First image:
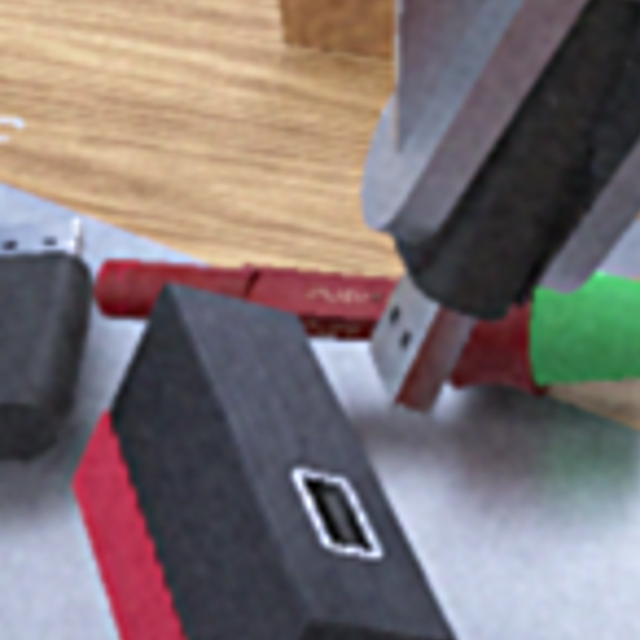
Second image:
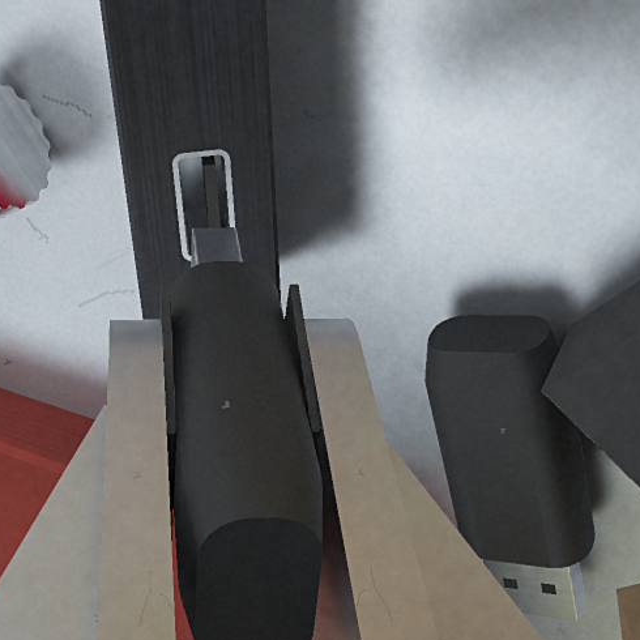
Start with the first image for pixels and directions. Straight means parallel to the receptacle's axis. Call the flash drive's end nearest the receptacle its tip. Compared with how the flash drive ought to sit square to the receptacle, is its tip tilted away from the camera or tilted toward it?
Toward it

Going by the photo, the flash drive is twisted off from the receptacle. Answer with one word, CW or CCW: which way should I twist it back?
CCW
